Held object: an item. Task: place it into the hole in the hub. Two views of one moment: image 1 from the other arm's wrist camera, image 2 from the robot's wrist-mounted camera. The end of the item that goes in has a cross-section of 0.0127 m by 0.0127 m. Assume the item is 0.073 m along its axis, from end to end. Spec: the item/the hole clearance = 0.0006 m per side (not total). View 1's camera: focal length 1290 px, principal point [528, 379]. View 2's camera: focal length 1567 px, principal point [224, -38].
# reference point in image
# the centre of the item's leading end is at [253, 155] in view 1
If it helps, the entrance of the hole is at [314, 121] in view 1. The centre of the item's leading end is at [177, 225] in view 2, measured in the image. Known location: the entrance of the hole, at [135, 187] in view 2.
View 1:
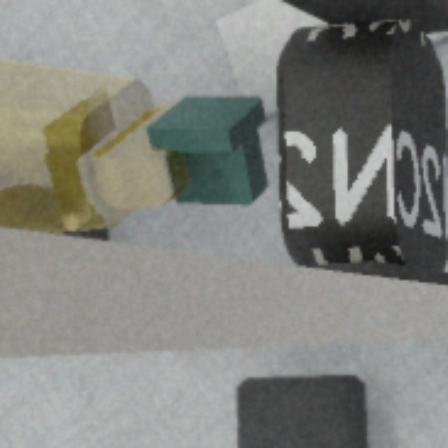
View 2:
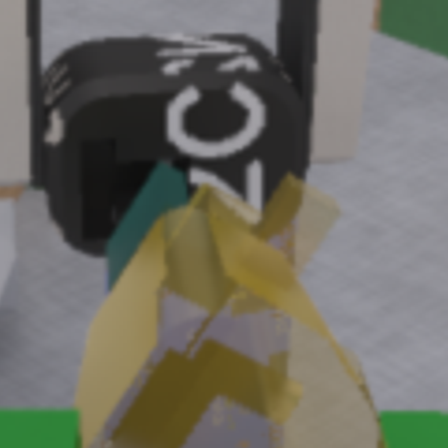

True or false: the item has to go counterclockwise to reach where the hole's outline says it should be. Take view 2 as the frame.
True.

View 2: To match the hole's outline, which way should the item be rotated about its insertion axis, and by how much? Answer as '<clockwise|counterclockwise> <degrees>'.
counterclockwise 31.5

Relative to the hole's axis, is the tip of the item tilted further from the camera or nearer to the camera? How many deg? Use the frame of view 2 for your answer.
further, 1.3°

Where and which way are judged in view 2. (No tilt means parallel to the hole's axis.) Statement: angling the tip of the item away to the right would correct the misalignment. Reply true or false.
false

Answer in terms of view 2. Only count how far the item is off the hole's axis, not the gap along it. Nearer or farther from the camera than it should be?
farther

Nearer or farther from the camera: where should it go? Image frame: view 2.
nearer
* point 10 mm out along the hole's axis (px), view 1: [247, 126]
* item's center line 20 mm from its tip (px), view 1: [124, 152]
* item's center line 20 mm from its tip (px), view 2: [189, 306]
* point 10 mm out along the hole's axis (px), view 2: [145, 222]
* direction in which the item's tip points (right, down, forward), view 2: [-0.09, -0.29, 0.95]
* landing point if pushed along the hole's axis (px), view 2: [166, 191]
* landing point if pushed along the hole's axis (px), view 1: [317, 151]
